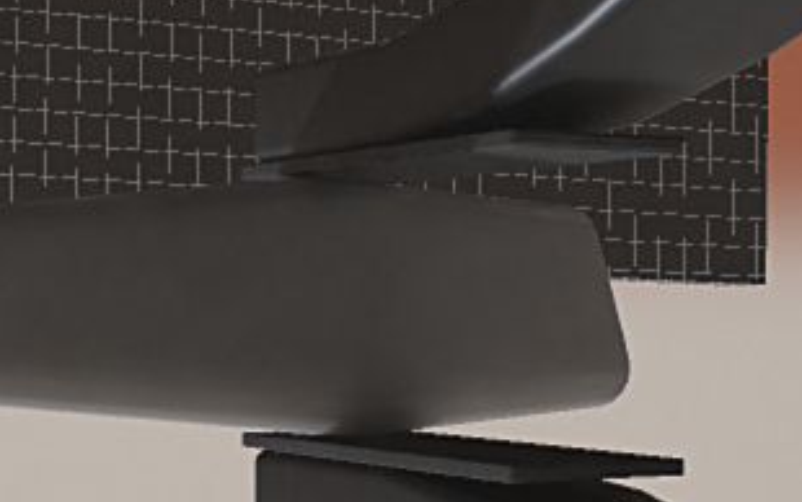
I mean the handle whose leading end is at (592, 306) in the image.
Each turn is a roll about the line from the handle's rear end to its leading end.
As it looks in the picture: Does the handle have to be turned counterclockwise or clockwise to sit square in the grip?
Clockwise

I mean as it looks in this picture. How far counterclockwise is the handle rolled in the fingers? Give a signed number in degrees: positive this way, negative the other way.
15
